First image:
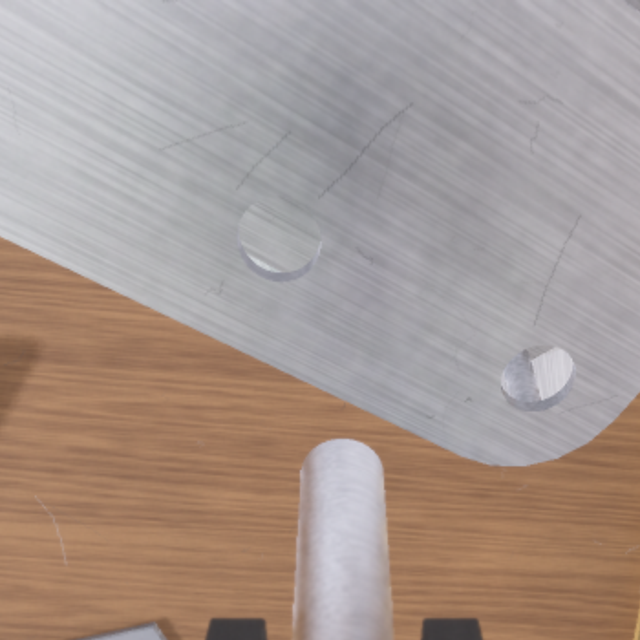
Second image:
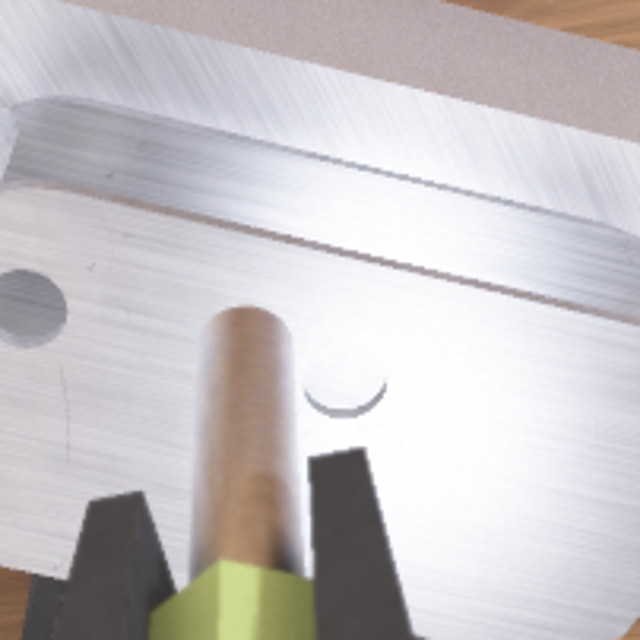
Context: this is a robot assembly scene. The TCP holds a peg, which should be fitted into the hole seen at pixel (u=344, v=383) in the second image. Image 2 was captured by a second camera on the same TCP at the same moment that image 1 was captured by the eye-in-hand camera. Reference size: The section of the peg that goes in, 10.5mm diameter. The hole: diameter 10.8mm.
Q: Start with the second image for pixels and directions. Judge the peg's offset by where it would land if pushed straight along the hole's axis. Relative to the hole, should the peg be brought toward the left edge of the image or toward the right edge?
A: It should be brought toward the right edge.
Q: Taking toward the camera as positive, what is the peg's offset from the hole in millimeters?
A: 17.9 mm
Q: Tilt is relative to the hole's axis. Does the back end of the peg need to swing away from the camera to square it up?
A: No
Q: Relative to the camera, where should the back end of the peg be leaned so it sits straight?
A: Toward the camera
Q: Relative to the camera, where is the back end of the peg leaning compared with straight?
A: Away from the camera
